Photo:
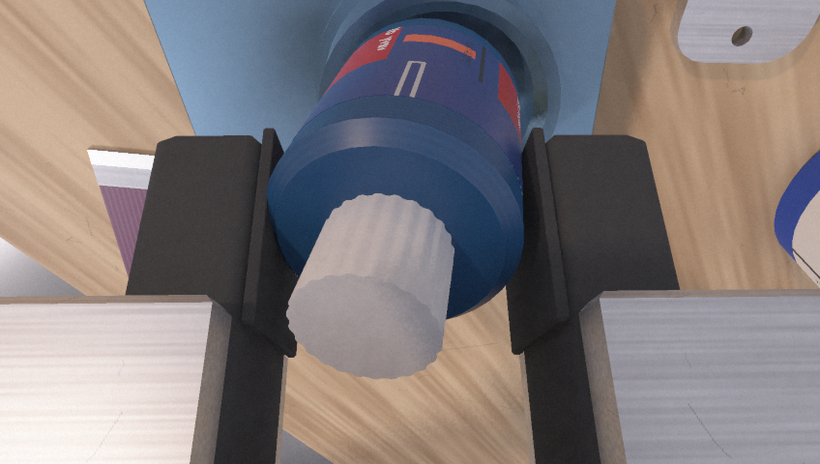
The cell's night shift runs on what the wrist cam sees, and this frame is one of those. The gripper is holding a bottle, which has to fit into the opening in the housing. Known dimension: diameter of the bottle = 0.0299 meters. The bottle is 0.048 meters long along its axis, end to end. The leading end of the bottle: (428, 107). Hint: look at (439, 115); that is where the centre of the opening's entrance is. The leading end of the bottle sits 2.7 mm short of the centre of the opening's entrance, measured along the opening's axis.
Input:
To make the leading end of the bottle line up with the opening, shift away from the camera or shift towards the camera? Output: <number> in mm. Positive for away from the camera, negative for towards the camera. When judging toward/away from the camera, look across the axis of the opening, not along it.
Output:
+3.1
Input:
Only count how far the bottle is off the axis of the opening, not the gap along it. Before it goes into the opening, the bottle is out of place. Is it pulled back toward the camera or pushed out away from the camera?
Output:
Pulled back
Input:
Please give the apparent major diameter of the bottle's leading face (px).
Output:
155
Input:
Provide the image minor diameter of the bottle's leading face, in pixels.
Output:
143
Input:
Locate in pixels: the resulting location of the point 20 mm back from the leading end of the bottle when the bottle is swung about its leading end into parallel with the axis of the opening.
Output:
(435, 172)
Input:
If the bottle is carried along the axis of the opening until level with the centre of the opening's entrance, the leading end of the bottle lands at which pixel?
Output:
(427, 101)
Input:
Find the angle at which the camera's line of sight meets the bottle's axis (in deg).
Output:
26
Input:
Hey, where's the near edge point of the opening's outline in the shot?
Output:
(426, 16)
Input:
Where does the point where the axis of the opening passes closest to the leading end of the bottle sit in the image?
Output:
(440, 123)
